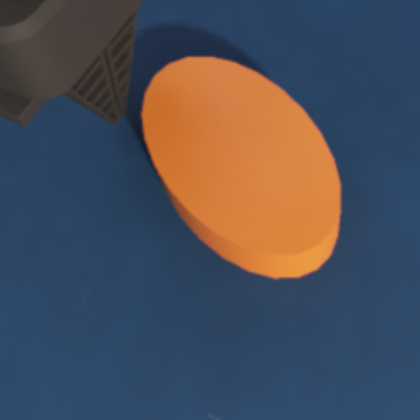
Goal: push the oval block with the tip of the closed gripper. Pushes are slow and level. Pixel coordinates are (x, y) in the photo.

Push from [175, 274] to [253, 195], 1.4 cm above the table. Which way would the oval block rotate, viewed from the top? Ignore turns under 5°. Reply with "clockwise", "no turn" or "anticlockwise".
anticlockwise
